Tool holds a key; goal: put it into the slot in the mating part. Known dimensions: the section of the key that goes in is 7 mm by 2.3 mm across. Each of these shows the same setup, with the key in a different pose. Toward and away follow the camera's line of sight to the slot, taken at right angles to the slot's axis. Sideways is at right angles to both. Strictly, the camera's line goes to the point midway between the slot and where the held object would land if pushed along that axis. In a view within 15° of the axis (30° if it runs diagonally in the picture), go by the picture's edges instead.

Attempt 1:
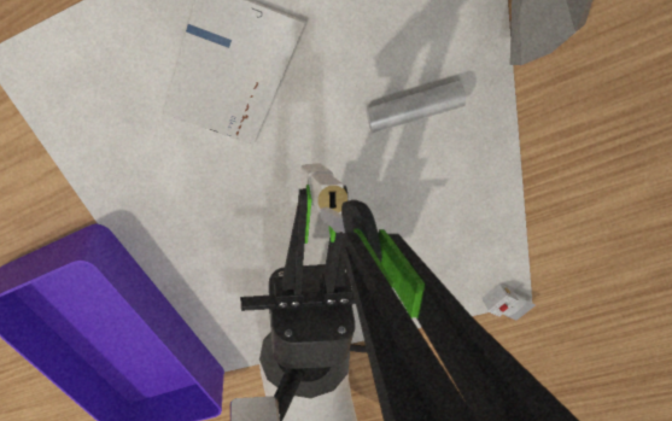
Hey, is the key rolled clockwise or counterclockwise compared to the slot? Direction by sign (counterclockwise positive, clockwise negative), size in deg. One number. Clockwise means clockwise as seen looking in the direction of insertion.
9.5
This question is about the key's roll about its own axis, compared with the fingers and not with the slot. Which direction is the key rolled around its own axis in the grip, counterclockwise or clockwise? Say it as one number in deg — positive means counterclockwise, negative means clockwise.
15.6
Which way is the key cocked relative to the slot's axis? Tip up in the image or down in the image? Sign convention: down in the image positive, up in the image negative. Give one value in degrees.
2.6
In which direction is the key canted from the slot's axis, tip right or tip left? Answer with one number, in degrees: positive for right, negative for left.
-7.1
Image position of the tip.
(323, 214)
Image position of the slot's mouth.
(332, 199)

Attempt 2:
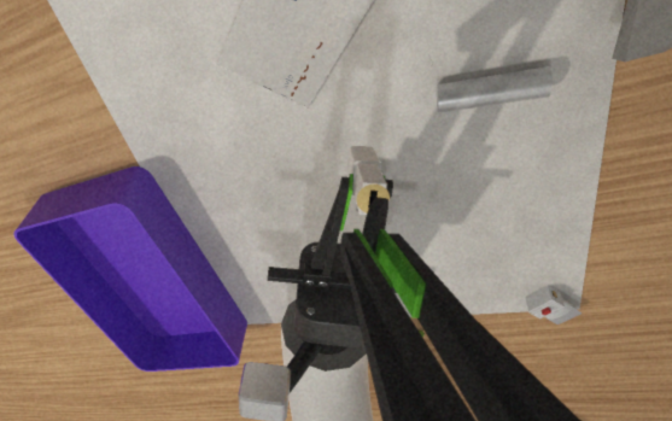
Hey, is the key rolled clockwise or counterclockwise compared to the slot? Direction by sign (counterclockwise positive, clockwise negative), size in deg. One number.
0.0
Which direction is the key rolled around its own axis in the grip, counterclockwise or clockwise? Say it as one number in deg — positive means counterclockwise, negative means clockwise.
-0.4
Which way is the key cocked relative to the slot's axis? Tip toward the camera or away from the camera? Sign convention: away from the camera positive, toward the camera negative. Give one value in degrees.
9.3
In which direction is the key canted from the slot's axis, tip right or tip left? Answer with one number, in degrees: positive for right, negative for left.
14.6
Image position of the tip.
(396, 201)
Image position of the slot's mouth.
(372, 199)

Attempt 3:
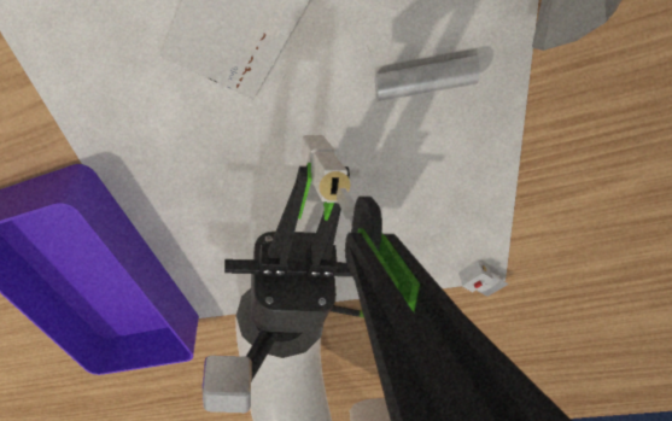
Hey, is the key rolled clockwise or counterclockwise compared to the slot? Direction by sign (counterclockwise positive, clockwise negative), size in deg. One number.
0.0
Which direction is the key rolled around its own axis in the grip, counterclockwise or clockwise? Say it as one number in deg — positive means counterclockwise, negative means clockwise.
0.0
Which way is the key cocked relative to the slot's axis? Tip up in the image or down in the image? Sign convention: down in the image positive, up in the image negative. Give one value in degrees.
0.0
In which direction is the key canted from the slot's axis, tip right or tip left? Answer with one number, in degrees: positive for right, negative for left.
0.0
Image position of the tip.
(339, 194)
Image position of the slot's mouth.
(334, 186)

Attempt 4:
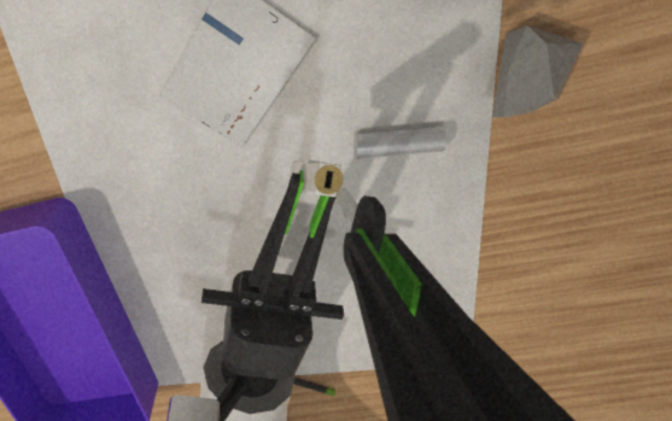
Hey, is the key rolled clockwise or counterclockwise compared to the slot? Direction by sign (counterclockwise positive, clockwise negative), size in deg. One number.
-0.2
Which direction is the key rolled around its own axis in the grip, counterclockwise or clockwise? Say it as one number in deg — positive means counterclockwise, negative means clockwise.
-6.7
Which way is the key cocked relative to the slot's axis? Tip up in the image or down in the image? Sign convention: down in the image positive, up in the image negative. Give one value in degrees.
-14.2
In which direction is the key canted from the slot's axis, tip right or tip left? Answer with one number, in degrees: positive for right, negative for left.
3.2
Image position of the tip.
(340, 194)
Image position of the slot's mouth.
(328, 179)

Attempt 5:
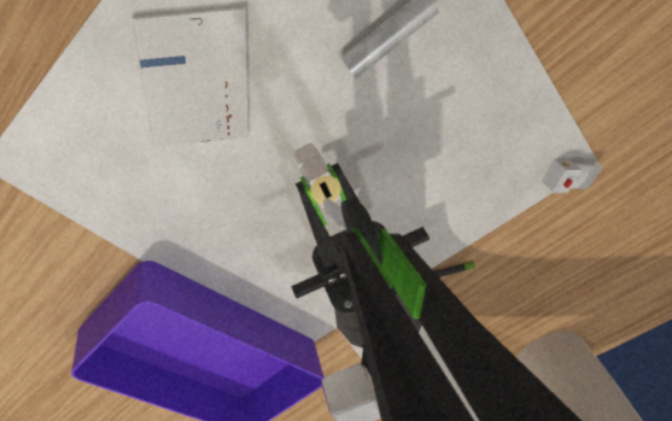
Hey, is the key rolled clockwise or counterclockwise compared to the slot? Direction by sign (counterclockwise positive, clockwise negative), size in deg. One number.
-9.5
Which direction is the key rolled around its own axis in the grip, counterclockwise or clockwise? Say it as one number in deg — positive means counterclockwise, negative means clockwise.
20.2
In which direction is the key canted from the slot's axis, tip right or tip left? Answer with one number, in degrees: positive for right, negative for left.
-7.2
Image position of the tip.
(326, 205)
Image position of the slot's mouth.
(325, 190)

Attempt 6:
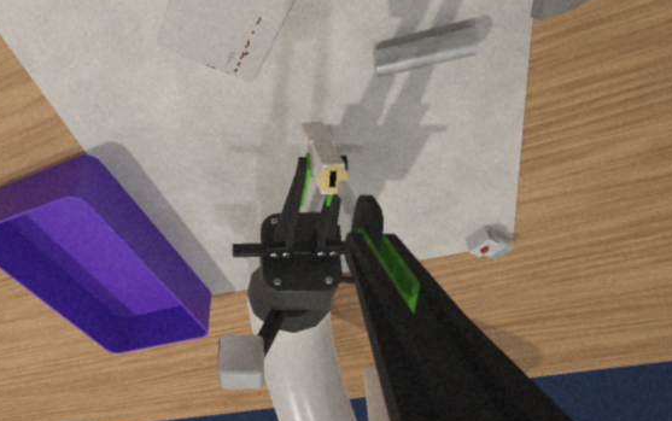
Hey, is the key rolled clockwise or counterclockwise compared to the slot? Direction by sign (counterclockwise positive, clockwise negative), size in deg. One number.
-5.0
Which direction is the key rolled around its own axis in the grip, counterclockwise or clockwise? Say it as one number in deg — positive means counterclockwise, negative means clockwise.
-1.7
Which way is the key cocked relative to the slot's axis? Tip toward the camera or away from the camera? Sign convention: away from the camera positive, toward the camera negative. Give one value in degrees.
0.0
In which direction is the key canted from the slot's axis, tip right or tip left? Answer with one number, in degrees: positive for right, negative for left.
0.0
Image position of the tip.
(340, 186)
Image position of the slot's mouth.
(332, 179)

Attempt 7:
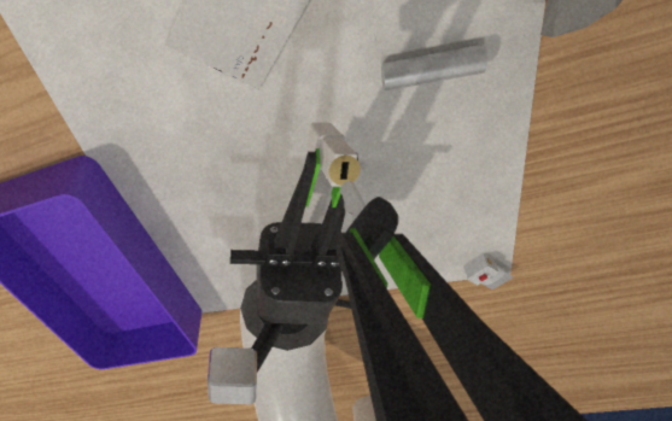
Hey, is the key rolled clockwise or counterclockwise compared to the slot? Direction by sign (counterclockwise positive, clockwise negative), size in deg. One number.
-28.5
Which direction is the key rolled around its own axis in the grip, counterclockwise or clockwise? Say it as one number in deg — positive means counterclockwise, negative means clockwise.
-28.4
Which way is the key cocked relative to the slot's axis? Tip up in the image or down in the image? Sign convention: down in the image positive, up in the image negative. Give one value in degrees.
-4.3
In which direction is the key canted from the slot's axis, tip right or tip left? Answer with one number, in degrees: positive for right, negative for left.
1.2
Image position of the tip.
(344, 186)
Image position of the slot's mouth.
(344, 170)
